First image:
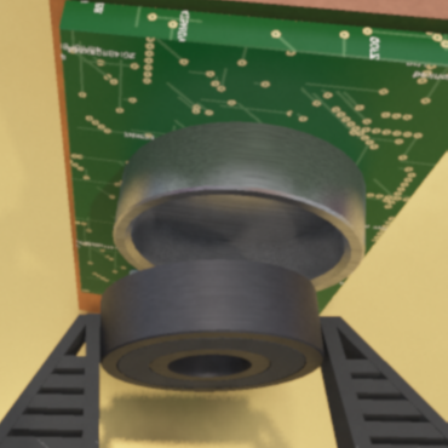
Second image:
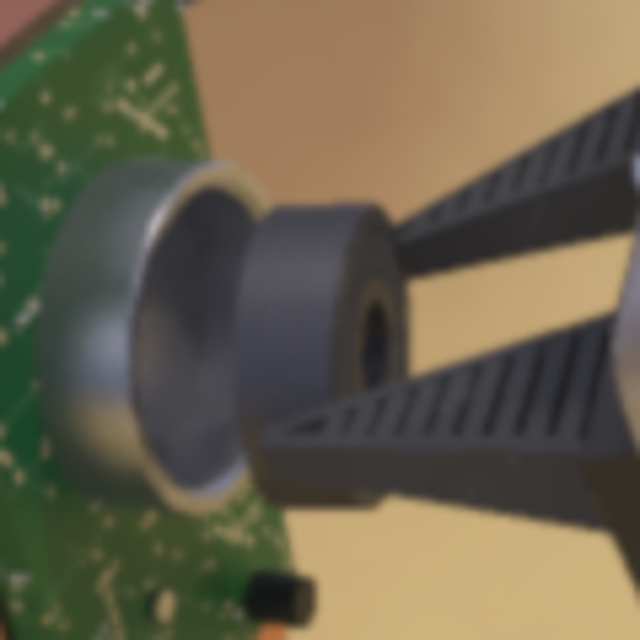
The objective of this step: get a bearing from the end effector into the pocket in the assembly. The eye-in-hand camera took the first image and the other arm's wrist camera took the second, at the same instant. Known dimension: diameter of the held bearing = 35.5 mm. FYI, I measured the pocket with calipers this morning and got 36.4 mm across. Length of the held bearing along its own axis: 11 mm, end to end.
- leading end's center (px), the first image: (205, 302)
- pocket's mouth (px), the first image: (232, 251)
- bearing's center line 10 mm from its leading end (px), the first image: (208, 359)
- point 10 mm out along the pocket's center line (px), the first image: (228, 304)
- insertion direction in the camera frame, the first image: [0.18, -0.90, 0.41]
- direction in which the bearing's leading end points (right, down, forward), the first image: [0.03, -0.91, 0.41]
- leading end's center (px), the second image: (283, 356)
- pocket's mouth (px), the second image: (216, 339)
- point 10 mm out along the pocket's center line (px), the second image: (293, 344)
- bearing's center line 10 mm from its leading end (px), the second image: (367, 357)
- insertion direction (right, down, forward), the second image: [-0.94, -0.16, 0.30]
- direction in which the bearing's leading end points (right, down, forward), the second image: [-0.98, -0.06, 0.19]
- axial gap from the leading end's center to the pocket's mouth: 11 mm
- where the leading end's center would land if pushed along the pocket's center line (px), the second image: (201, 350)
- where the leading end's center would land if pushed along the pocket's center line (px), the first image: (211, 246)

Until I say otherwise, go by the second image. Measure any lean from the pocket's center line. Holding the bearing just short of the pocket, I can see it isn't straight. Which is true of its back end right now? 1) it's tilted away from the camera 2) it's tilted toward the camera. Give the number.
1

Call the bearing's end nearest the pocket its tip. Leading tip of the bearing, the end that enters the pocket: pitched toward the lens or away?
Toward the lens

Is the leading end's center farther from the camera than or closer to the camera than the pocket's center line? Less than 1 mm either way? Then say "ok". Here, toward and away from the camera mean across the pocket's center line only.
closer

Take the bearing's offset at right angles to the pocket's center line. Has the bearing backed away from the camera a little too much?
No

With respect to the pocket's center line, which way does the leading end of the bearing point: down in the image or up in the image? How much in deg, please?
4° down

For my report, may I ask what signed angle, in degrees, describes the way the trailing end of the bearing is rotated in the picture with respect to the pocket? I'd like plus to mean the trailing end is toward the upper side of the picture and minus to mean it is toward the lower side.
+4°
